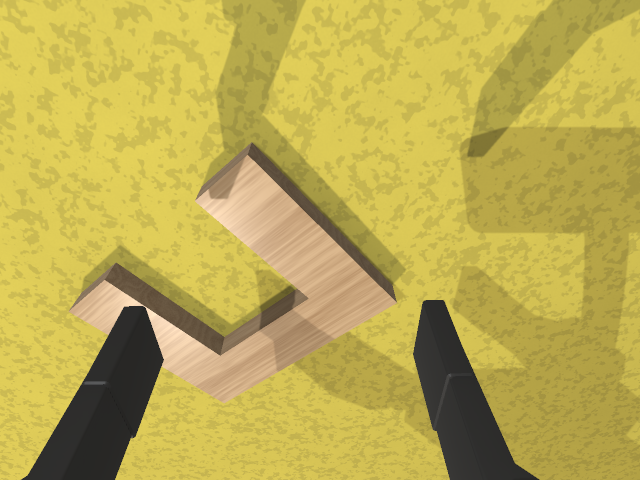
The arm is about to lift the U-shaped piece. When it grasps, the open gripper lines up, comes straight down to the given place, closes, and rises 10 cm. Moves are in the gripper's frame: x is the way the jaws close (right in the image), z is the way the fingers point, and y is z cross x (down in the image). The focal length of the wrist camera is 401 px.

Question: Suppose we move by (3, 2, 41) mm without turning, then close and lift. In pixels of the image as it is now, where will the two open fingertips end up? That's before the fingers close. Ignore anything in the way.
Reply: (195, 262) and (402, 258)

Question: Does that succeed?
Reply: No.
